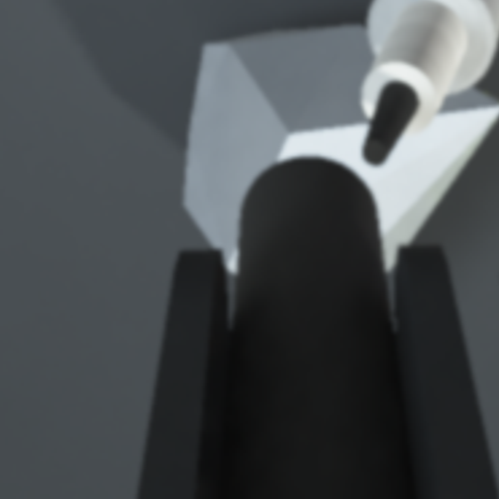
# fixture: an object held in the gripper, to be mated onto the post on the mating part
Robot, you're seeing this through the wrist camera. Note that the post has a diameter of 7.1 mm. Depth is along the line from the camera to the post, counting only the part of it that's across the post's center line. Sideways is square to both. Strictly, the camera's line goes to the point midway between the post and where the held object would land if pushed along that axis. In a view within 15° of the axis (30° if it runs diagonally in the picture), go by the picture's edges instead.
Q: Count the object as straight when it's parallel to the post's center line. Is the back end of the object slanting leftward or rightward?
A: It slants rightward.
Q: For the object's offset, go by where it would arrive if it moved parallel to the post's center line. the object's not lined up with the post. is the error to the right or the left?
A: to the left
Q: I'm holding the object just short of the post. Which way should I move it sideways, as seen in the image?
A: Right.
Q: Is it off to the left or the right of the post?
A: left
